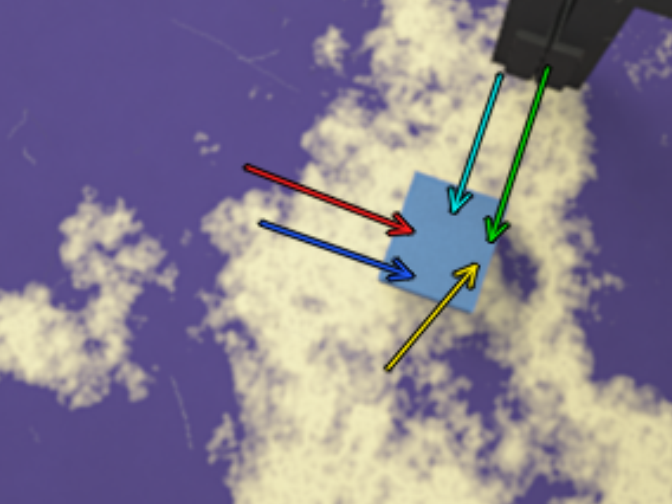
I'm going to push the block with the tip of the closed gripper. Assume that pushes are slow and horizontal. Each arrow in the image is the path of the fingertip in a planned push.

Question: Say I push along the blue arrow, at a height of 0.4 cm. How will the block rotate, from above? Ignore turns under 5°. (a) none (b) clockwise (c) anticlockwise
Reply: c
